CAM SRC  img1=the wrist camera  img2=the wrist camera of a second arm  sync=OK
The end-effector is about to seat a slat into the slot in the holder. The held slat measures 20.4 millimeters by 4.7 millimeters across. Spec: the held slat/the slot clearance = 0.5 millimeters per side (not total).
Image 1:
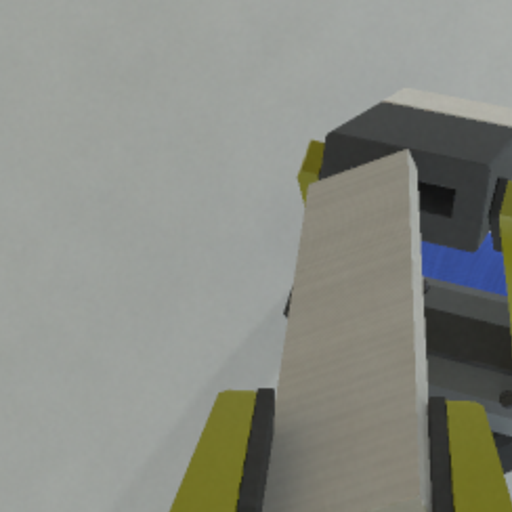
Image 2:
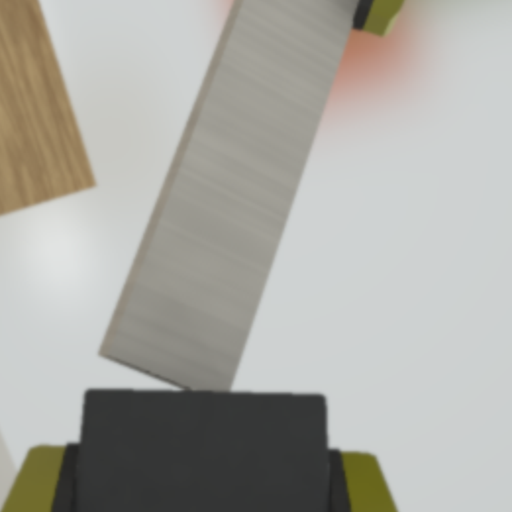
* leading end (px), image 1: [362, 176]
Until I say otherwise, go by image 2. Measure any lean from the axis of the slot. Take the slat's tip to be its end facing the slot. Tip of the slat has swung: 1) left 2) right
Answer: 1
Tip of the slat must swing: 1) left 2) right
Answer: 2
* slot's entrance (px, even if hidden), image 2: [205, 408]
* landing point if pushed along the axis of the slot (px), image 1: [370, 170]
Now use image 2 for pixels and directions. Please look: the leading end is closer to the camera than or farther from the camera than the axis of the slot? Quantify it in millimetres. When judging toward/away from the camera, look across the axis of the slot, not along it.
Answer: farther, 3.1 mm
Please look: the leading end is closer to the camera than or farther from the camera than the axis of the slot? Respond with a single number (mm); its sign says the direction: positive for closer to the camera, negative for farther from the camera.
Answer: -3.1
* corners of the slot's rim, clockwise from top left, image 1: [350, 166], [455, 189], [451, 217], [346, 194]
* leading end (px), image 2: [162, 379]
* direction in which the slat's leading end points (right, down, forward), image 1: [-0.02, -0.34, 0.94]
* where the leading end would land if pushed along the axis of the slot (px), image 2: [160, 413]
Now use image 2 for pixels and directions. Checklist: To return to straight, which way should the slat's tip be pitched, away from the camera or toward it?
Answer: The tip should be pitched 12° toward the camera.
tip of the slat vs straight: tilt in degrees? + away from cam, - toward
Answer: +12°
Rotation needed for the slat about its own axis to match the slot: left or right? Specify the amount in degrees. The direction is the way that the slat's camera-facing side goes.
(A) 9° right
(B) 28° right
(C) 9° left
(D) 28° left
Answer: D
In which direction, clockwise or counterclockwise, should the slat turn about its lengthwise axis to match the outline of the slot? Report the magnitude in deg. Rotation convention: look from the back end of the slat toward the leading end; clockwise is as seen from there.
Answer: clockwise, 28°
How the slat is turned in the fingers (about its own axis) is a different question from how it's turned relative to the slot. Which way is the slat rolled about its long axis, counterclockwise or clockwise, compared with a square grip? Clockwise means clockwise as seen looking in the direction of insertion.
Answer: counterclockwise
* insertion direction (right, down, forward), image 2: [-0.01, 0.85, -0.53]
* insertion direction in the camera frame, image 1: [0.26, -0.10, 0.96]
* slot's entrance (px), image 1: [400, 192]
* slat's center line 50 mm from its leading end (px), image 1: [354, 336]
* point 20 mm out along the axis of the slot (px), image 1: [369, 220]
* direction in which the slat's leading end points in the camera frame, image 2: [-0.32, 0.88, -0.35]
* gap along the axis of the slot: 5.1 mm
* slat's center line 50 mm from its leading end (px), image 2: [266, 89]
